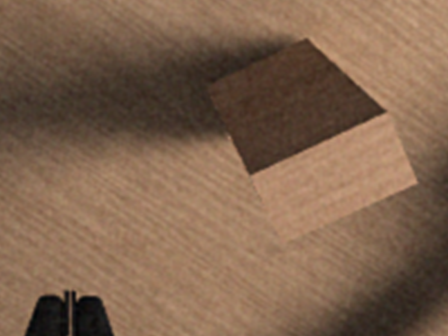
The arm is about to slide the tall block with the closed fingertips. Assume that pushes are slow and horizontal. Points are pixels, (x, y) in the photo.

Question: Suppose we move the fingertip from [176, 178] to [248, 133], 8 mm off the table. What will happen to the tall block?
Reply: It slides, and turns counterclockwise by about 20° (seen from above).
